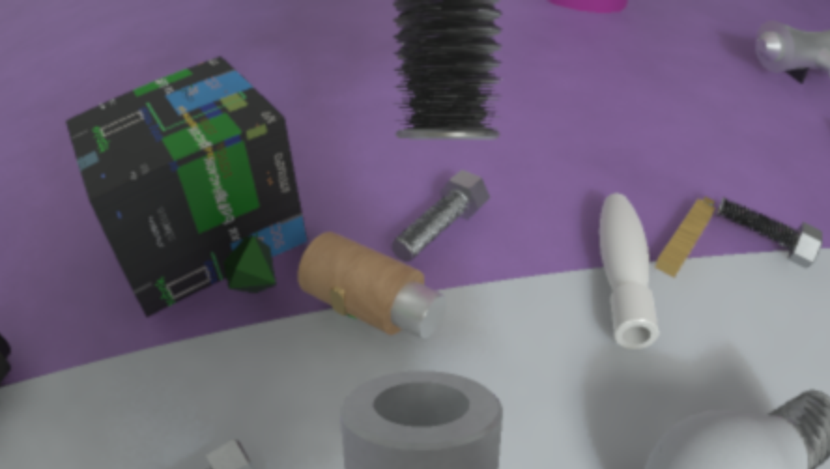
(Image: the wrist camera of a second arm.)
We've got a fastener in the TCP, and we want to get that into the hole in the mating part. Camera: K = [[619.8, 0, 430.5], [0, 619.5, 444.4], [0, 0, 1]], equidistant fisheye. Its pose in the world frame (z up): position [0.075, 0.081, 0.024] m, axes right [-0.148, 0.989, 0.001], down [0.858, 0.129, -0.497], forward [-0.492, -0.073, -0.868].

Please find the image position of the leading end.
[448, 137]
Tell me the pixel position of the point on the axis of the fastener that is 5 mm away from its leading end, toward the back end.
[447, 72]
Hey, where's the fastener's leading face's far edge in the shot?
[447, 136]
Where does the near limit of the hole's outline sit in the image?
[420, 426]
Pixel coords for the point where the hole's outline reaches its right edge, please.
[469, 403]
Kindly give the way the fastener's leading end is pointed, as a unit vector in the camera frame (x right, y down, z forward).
[0.01, 0.87, 0.50]
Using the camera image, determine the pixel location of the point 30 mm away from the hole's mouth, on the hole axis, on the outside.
[422, 45]
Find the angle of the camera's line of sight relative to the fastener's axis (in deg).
88
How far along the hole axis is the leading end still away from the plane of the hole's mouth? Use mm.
22.8 mm
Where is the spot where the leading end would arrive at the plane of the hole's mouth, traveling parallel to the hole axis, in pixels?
[443, 408]
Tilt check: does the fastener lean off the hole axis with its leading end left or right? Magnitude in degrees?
1 deg right
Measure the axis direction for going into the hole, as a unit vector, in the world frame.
[0.47, 0.06, -0.88]
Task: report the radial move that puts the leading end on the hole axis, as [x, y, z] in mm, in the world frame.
[-0.7, -2.1, -0.5]
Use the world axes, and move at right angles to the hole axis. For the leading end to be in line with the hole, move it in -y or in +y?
-y
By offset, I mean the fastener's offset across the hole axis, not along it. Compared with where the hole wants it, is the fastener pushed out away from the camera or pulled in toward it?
Pulled in
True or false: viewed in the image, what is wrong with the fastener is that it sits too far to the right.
True
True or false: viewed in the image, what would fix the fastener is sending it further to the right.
False
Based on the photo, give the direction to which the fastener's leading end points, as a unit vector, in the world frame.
[0.50, 0.08, -0.86]
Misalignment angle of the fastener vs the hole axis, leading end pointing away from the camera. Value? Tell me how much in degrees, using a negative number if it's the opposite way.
-2
